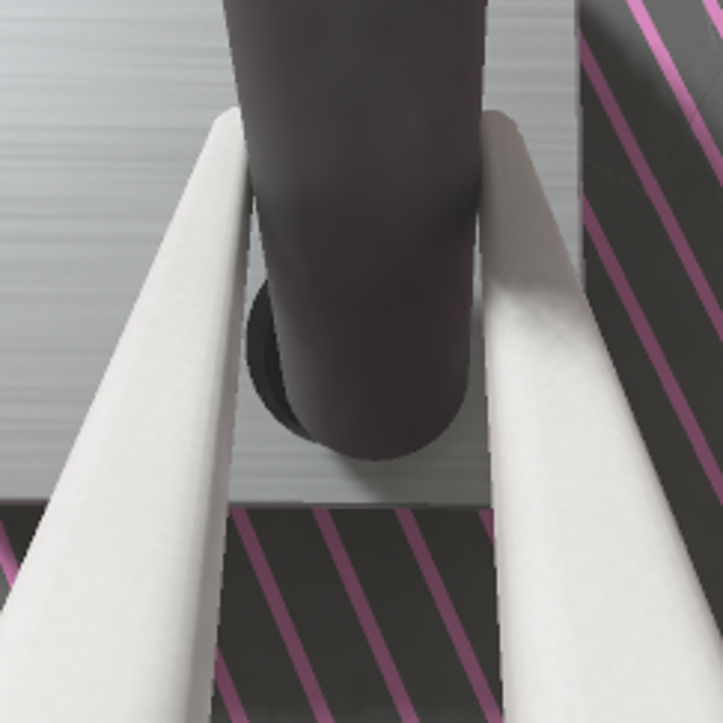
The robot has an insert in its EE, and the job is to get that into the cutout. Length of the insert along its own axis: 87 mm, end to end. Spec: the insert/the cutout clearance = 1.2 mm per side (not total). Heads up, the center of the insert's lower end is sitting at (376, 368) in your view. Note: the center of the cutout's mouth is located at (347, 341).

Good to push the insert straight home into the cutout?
No. Tilt the insert's back end 20° toward the bottom of the picture, pivoting on its tip. Shift the insert 2.9 mm left and 2.8 mm toward the top of the picture. Then slide it straight in.

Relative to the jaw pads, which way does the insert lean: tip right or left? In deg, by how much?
right, 2°

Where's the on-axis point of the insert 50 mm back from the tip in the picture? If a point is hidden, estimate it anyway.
(362, 116)

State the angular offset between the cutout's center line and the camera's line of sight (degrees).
2°

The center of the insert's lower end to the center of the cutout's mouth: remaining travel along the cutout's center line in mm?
Hard to tell when looking along the axis: probably 0 to 18 mm. A side view would help.

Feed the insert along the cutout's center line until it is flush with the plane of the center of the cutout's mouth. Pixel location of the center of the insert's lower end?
(375, 369)
